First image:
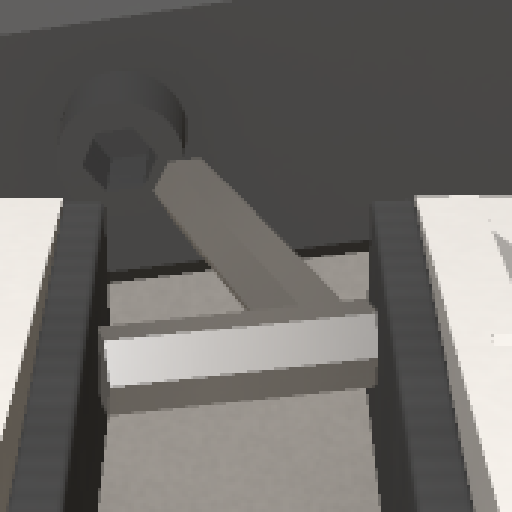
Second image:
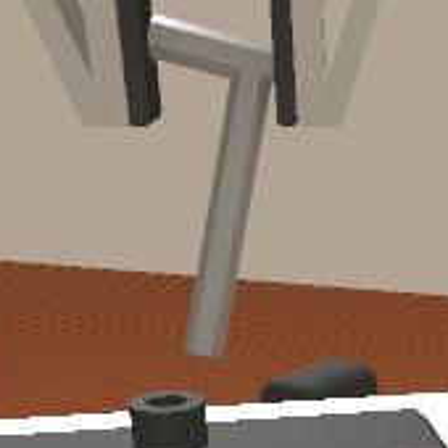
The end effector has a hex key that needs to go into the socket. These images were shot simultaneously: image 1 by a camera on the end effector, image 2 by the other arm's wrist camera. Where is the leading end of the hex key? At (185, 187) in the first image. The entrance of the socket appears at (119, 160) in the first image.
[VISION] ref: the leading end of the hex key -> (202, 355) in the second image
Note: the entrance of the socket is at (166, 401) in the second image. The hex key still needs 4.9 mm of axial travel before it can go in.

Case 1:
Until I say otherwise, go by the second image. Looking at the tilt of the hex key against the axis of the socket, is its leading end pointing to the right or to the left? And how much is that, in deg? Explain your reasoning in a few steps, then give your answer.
Leading end at (202, 355)
30 mm back along its center line: (252, 72)
If it were straight, that would be at (175, 59)
The difference has a component of 78.2 px to the right
At about 9.88 px/mm, that's 78.2 / 9.88 = 7.9 mm
Its back end leans asin(7.9 / 30) = 15° that way, so its leading end points to the left
So: Left, 15°
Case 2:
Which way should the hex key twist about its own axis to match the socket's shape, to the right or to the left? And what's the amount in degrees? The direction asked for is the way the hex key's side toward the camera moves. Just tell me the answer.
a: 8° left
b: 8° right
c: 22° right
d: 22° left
b
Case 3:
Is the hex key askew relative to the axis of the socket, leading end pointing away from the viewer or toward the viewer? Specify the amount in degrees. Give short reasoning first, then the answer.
If it were straight, the hex key would be seen about 76° from end-on
It's seen about 86° from end-on
Its back end leans 86 - 76 = 10° away from the viewer, so its leading end points toward the viewer
So: Toward, 10°
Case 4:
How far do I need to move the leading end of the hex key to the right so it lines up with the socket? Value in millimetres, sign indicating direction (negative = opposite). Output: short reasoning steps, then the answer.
Leading end at (202, 355), socket at (166, 401)
Gap along the axis ≈ 4.9 mm
Pushed straight in, it lands at (206, 399)
Its miss has a component of 40.1 px to the right
Scale that way ≈ 9.1 px/mm
Offset = 40.1 / 9.1 = 4.4 mm
So: -4.4
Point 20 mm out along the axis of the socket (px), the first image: (100, 312)
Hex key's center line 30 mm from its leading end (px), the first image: (322, 340)
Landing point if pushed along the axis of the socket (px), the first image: (186, 153)
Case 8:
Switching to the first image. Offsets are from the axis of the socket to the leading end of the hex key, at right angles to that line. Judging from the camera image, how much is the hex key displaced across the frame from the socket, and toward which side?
4.3 mm toward the right
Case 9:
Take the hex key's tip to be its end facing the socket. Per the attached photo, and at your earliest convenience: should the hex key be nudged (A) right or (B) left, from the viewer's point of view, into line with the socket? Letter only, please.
B
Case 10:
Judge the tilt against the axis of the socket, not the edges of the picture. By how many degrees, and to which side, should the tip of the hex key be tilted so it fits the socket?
13° to the right
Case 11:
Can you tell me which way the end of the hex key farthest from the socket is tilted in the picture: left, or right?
Right
